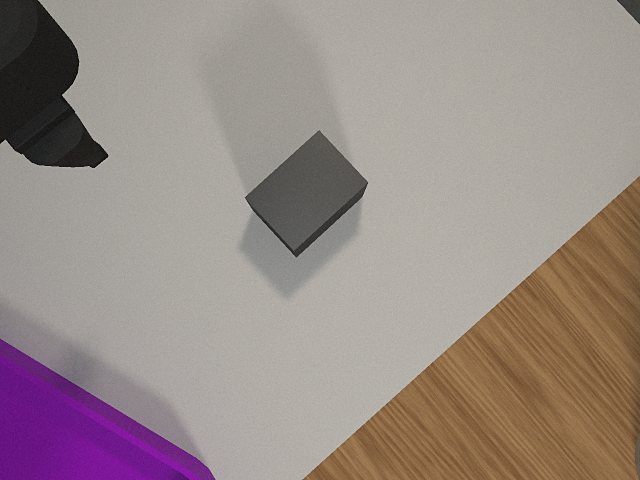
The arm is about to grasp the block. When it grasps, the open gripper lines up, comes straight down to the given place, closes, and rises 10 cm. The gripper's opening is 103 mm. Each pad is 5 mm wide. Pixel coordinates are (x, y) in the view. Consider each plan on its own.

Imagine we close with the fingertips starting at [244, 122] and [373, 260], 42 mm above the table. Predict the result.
It's held firmly, and lifts cleanly.

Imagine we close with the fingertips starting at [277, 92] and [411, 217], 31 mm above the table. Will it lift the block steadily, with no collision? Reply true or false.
false

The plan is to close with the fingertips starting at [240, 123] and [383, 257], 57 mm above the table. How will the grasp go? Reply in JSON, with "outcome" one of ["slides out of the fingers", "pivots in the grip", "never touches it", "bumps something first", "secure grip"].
{"outcome": "never touches it"}

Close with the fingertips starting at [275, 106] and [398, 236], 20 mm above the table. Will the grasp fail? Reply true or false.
false

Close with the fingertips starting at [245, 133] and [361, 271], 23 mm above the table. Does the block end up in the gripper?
Yes

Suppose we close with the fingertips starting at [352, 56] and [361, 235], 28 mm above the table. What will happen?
A finger catches its edge, and pushes it aside.
